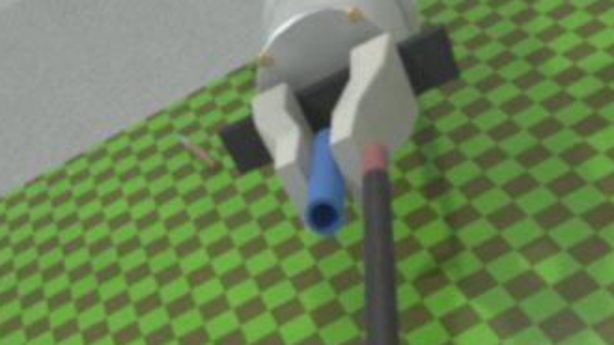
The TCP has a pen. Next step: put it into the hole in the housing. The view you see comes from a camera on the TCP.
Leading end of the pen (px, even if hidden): (375, 155)
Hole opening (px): (324, 217)
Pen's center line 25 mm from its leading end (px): (377, 206)
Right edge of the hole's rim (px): (339, 218)
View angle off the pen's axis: 26 deg
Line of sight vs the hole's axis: 27 deg
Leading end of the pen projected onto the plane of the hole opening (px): (375, 146)
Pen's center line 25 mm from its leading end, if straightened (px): (374, 201)

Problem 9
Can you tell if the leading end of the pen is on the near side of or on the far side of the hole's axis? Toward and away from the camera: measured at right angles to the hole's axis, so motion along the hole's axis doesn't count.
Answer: Near side

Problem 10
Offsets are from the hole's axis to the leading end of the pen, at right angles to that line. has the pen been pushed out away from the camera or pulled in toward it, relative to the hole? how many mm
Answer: pulled in toward the camera, 21.0 mm

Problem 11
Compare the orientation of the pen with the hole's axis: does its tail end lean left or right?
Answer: Right

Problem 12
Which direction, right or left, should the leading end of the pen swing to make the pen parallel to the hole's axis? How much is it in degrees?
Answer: Right, 2 deg

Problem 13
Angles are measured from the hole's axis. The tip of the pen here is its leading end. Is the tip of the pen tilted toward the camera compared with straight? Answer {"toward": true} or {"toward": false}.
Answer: {"toward": true}
